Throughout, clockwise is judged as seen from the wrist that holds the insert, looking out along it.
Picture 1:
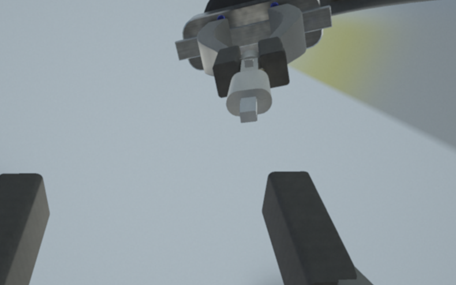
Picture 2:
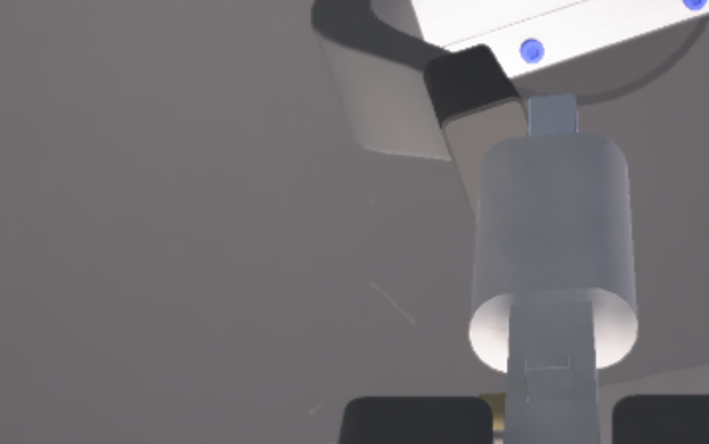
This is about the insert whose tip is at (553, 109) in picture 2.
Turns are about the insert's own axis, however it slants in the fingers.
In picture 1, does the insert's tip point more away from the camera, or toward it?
toward

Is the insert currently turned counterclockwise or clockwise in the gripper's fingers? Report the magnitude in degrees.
counterclockwise, 4.1°
